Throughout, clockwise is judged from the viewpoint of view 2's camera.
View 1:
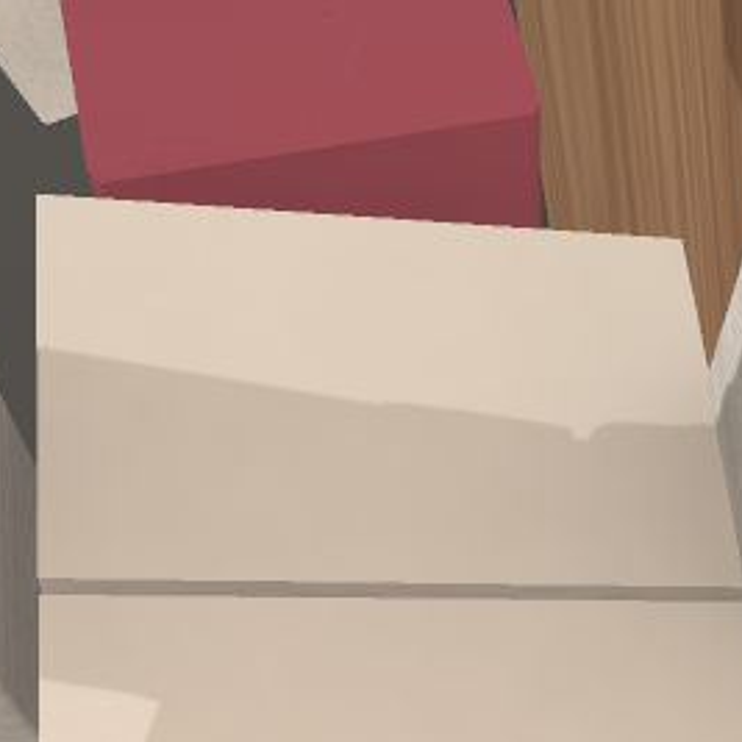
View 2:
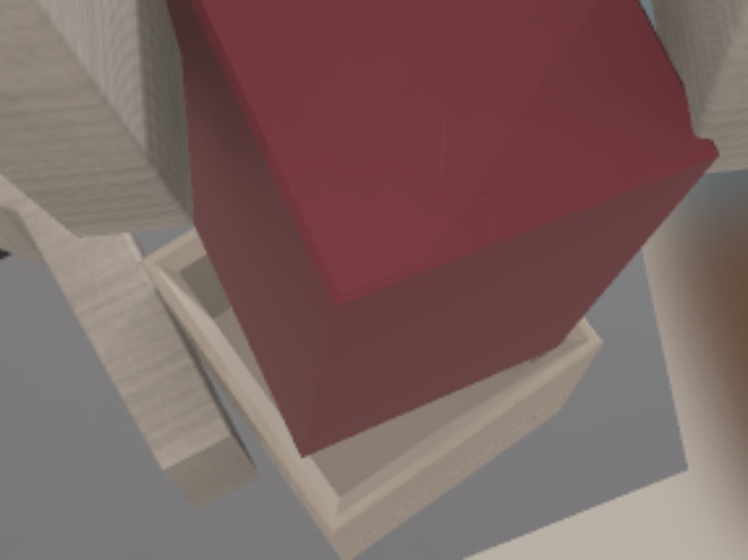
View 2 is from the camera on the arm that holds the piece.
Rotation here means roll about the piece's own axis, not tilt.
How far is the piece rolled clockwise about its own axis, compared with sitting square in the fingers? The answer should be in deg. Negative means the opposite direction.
-19
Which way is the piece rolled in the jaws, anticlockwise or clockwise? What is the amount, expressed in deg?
19° anticlockwise
